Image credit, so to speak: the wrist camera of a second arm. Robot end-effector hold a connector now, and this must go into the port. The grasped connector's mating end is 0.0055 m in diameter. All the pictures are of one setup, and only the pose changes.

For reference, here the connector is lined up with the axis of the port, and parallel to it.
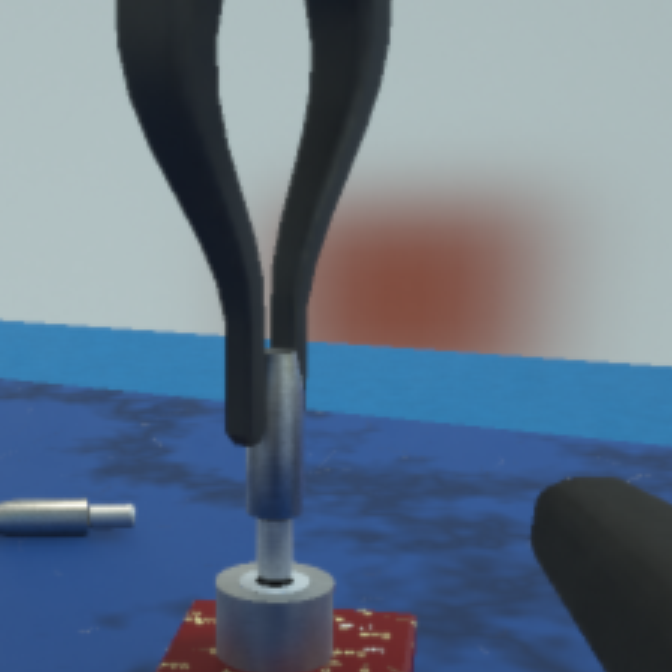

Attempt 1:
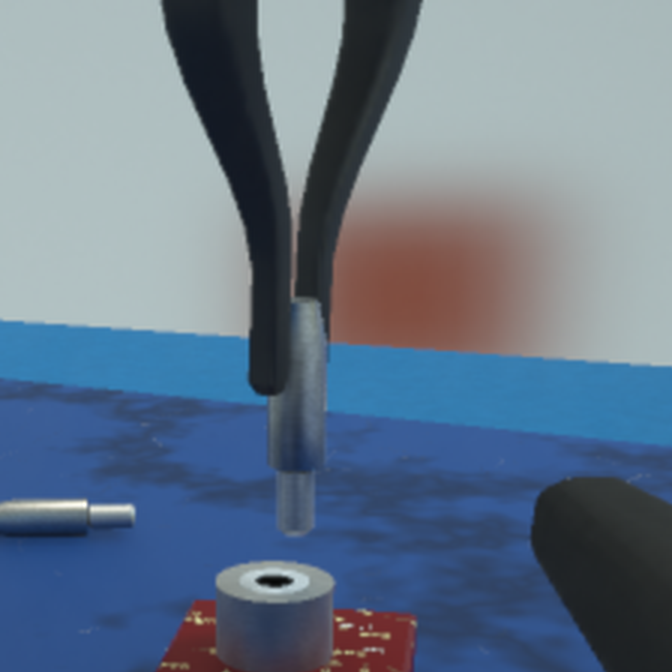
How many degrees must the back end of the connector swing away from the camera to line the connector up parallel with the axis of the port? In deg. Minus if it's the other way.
0
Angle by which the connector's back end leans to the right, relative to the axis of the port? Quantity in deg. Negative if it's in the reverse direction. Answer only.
0
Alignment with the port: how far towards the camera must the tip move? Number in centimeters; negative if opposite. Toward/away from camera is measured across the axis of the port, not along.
0.06
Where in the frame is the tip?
(295, 532)
